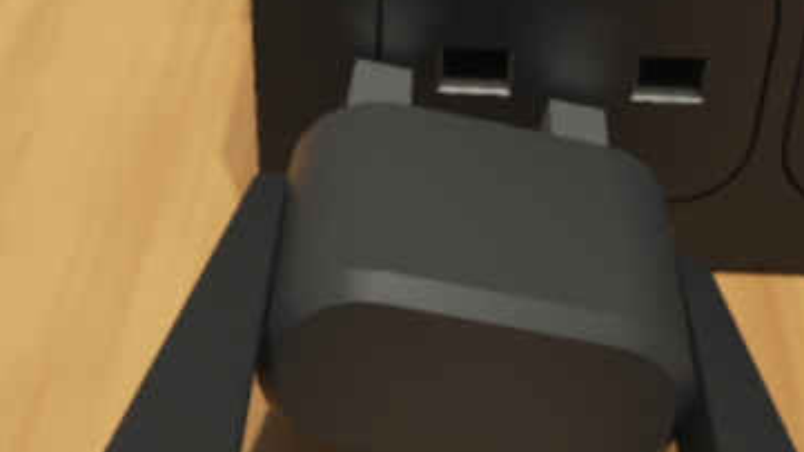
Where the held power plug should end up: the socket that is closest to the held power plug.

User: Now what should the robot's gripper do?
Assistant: Turn the held power plug 11 deg counterclockwise, as seen from its back end. Shift the held power plug 10.8 mm right and 1.4 mm to the near side. Then guide it straight in.
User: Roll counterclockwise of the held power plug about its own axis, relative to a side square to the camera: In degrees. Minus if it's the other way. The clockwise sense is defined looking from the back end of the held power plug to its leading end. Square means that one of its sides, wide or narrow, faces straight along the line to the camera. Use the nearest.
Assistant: -14
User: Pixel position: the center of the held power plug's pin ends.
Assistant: (477, 97)
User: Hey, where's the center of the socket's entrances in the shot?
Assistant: (573, 75)
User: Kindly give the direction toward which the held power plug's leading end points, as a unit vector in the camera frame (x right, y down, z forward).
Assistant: [0.00, -0.59, 0.81]
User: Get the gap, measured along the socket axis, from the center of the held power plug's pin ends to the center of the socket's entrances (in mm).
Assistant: 1.4 mm
